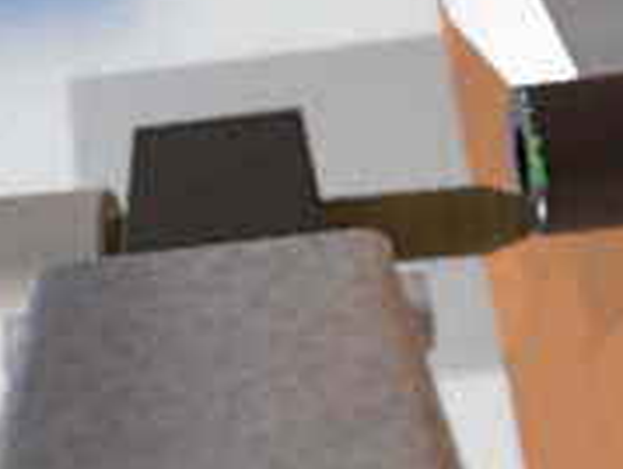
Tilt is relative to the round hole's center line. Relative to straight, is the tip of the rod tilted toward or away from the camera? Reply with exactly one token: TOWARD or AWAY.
TOWARD
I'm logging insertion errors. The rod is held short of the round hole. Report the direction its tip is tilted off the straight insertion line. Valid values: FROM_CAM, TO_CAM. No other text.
TO_CAM
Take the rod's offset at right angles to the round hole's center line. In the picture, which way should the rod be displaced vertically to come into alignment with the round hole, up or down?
Up
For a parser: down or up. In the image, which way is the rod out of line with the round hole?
down
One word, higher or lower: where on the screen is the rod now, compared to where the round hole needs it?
lower
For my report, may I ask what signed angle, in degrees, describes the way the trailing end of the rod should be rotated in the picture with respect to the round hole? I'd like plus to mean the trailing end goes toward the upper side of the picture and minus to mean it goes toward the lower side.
-2°
